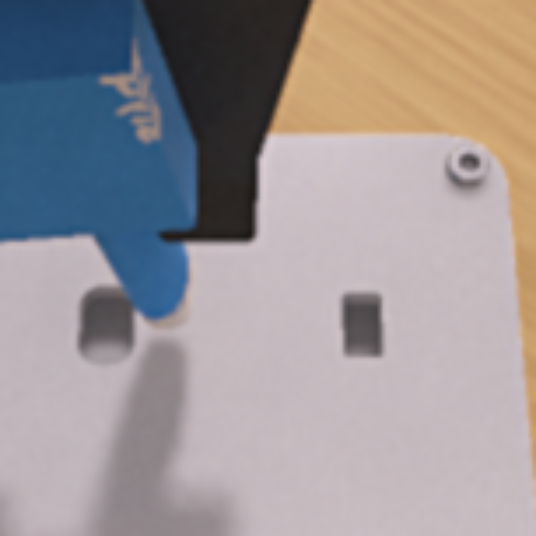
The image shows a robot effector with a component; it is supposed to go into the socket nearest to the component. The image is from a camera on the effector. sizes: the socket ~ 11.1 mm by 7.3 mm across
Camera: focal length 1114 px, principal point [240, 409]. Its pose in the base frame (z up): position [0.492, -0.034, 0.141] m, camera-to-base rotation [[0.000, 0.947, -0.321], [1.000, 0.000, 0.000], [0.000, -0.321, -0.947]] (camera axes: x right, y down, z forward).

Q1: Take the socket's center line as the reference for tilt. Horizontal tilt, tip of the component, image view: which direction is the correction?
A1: Left
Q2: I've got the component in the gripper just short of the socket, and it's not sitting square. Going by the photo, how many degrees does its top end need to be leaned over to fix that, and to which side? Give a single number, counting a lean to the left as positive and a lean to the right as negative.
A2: -9°
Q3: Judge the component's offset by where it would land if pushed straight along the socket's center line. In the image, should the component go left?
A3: Yes
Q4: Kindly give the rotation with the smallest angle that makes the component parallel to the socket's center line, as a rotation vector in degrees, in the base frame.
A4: [-9, 1, 0]
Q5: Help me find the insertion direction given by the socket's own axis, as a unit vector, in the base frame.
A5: [0.00, 0.00, -1.00]
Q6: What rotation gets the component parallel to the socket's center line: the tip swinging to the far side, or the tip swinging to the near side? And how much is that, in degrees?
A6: far side, 3°
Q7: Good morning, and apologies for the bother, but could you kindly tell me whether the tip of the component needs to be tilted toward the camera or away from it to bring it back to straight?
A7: Away
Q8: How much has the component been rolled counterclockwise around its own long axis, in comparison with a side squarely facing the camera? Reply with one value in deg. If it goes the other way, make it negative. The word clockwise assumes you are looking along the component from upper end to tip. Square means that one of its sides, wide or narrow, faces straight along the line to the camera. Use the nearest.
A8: -26
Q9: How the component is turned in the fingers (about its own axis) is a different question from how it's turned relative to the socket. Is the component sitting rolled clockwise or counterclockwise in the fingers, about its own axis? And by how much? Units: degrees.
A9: 0°
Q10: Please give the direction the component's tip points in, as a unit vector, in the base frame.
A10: [0.01, 0.15, -0.99]
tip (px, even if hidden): [168, 294]
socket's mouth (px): [106, 324]
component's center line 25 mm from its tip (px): [115, 190]
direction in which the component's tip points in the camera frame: [0.15, 0.33, 0.93]
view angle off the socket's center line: 24°
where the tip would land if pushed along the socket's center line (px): [172, 318]
